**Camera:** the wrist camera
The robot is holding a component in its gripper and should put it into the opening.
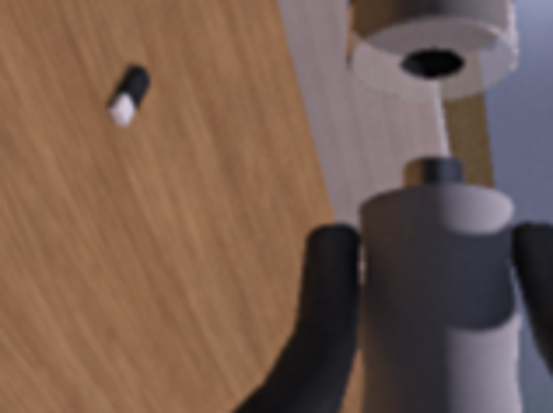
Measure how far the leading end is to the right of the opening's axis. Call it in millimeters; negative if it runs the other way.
0
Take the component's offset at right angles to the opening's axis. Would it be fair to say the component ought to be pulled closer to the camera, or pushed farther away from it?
pulled
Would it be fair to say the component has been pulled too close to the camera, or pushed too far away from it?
pushed
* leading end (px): (433, 166)
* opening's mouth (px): (432, 64)
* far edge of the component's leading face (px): (433, 177)
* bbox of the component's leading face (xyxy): [403, 154, 463, 177]
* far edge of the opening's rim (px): (433, 78)
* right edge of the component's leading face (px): (463, 165)
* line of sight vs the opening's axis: 61.0°
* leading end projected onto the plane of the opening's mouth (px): (430, 74)
